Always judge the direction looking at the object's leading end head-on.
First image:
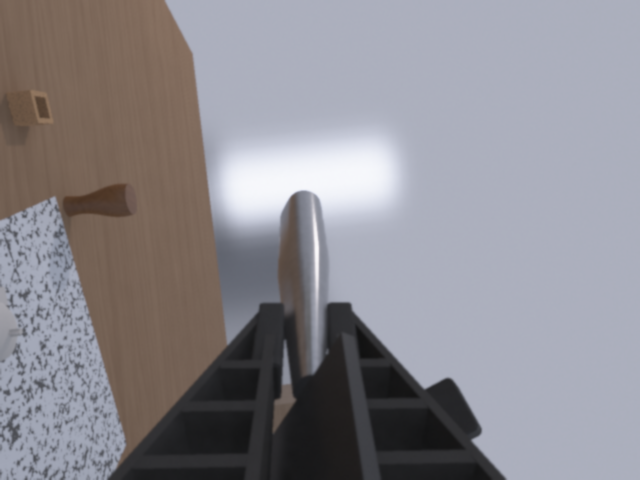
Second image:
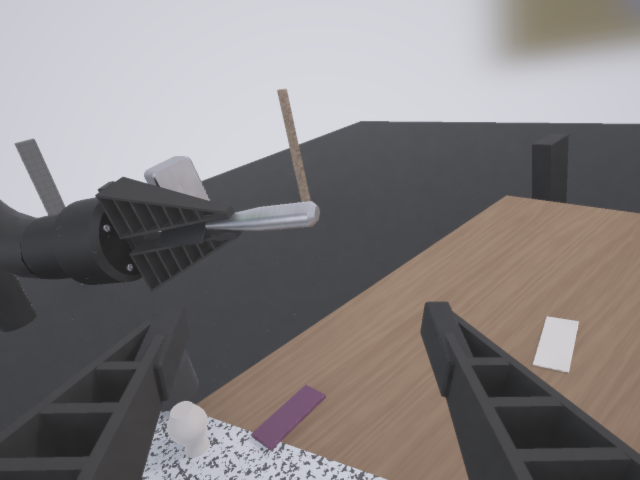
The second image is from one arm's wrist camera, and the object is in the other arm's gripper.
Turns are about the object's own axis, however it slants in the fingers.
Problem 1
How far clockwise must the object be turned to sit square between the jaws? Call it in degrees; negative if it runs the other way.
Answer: 27
